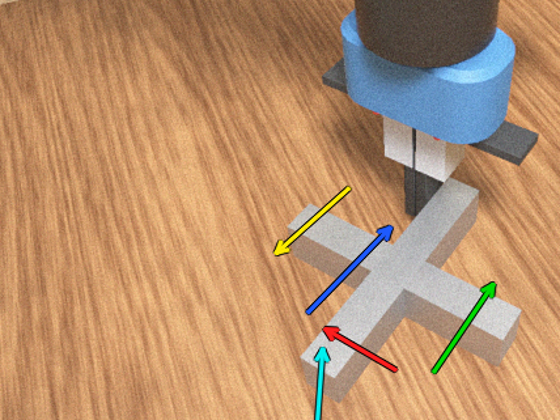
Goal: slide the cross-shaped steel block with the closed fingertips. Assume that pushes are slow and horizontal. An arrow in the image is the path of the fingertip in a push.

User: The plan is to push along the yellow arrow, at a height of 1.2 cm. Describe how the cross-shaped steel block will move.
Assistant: It slides, and turns counterclockwise by about 25° (seen from above).
